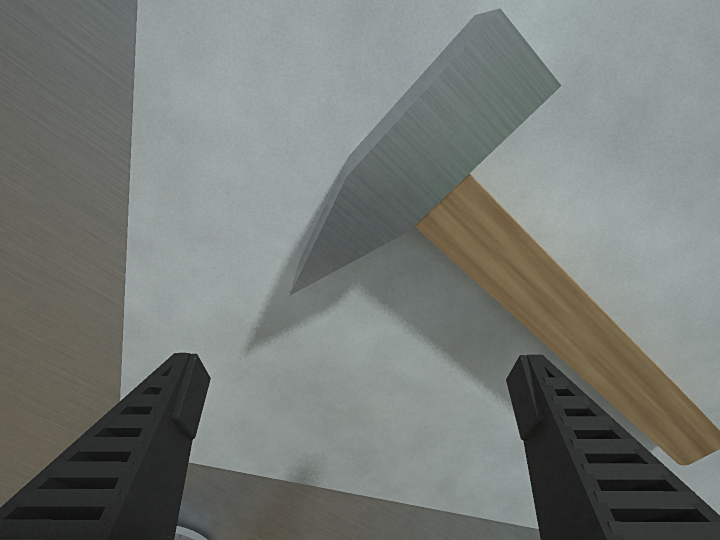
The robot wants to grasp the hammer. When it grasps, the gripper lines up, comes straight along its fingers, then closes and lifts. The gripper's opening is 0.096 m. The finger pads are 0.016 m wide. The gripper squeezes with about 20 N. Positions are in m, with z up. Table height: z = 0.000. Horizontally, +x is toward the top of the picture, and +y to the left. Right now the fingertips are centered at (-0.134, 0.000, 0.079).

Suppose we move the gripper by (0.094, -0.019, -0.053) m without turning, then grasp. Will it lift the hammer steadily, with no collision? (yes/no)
no

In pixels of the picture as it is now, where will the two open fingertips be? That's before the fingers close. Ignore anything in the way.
(267, 23) and (569, 25)

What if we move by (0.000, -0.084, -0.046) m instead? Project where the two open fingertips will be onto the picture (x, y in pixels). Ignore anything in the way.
(445, 289) and (679, 291)

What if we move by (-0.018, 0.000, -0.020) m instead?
(231, 366) and (486, 367)
